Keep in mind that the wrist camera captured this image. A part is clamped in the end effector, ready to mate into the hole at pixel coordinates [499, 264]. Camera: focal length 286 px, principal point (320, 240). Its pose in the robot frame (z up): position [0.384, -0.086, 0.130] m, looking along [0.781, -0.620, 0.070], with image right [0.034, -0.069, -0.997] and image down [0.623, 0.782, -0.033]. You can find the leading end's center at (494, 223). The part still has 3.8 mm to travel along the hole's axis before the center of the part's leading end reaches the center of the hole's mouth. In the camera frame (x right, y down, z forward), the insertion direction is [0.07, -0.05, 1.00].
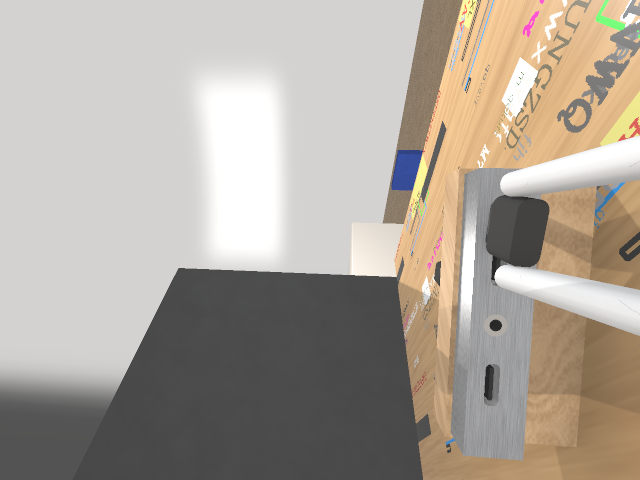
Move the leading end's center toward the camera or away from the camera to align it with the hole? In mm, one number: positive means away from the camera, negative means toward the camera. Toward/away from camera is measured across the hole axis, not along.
6.9

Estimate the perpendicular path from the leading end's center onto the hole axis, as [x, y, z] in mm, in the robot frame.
[12.7, 14.4, -5.3]

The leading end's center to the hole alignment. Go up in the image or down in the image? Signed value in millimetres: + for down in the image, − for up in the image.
18.7

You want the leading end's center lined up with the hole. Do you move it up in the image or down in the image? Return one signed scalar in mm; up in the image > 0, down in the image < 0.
-18.7

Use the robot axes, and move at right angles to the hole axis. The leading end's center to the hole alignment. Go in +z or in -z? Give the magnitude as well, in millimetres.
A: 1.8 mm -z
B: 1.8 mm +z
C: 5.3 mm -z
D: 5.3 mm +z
C

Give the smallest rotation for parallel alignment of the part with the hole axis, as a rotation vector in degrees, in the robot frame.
[1, 1, 10]

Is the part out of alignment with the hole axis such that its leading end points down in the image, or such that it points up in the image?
up

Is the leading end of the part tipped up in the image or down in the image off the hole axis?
up
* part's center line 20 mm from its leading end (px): (522, 232)
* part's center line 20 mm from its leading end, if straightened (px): (522, 223)
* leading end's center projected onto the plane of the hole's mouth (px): (490, 223)
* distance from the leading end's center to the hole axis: 19.9 mm
